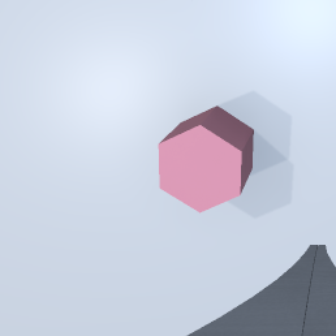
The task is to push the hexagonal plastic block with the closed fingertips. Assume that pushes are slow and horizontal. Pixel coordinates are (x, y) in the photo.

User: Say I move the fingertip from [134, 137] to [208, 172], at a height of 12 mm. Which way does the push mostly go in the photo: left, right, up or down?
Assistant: right

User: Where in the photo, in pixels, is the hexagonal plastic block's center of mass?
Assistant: [208, 157]

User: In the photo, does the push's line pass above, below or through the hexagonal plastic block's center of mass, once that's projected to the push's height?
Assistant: Below it

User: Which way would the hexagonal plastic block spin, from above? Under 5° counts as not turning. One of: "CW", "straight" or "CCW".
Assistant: CCW
